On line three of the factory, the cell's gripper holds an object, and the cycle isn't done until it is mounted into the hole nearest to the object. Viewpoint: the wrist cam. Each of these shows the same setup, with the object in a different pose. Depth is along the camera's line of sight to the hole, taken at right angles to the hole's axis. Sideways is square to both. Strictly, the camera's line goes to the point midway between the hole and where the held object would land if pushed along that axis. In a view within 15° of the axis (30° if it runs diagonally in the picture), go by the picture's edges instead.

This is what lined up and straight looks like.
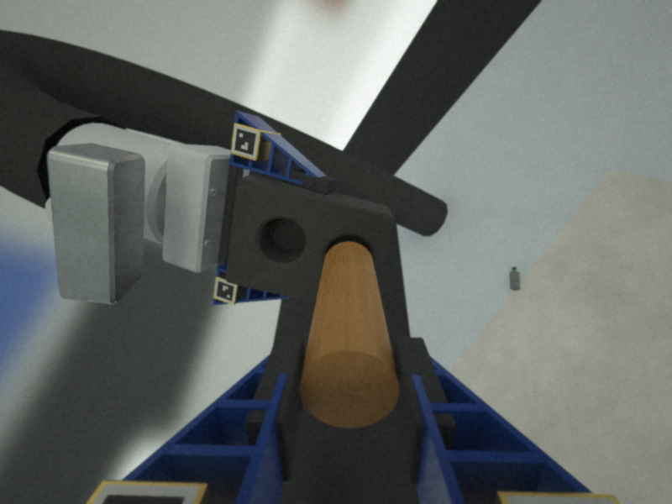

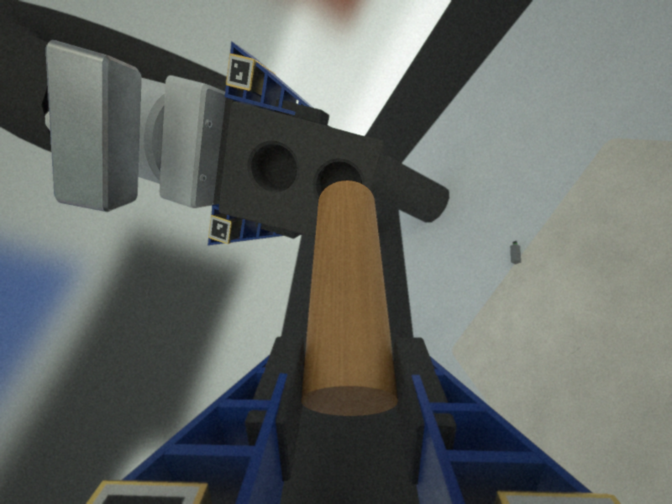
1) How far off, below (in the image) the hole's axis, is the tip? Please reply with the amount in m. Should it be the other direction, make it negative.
0.0054

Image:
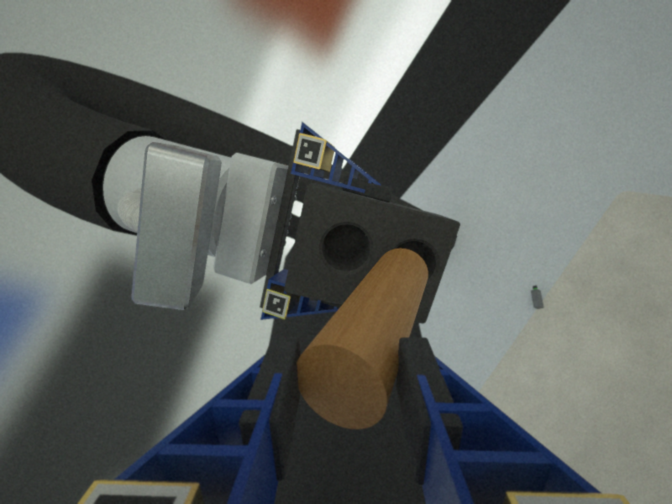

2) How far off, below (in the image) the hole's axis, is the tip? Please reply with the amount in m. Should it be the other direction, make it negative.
0.0004

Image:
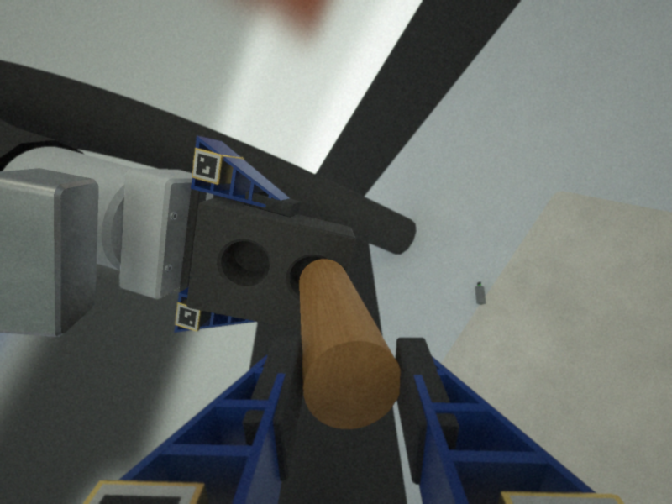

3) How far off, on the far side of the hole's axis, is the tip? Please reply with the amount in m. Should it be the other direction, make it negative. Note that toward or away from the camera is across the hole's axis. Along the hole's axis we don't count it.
-0.0016

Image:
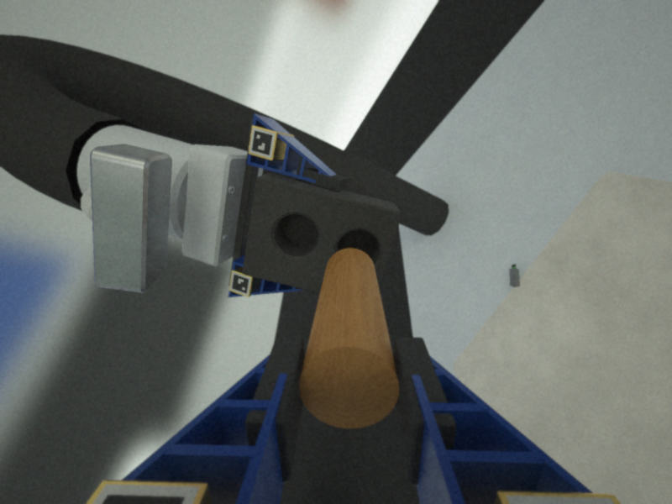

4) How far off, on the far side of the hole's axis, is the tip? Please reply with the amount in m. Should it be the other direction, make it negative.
0.0031

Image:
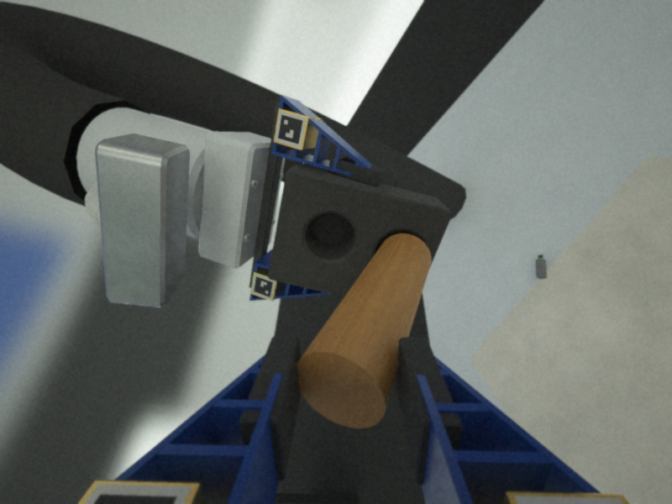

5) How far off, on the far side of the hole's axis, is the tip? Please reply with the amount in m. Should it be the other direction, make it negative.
-0.0016
